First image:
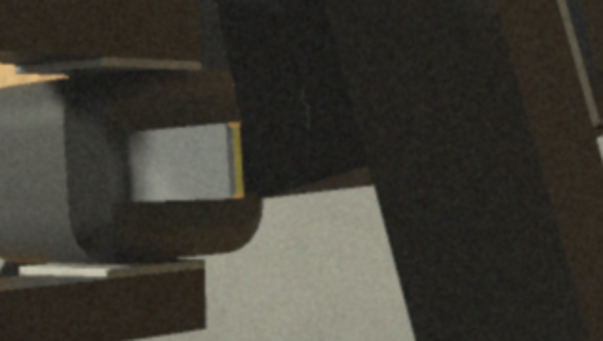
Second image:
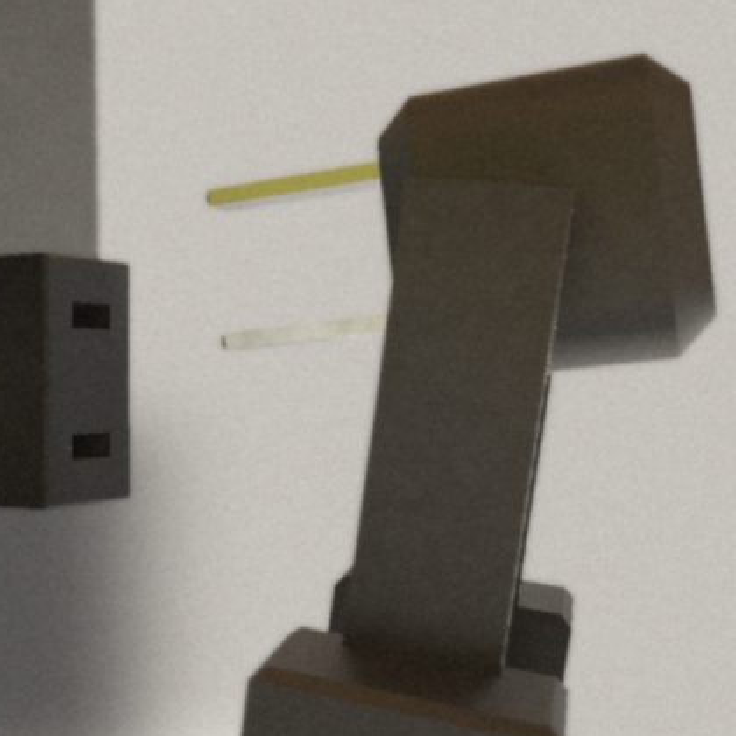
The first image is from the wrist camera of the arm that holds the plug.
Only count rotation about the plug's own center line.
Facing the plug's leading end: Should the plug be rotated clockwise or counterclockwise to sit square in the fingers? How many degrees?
clockwise, 2°

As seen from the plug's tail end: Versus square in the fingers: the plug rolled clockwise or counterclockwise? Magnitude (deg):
clockwise, 2°
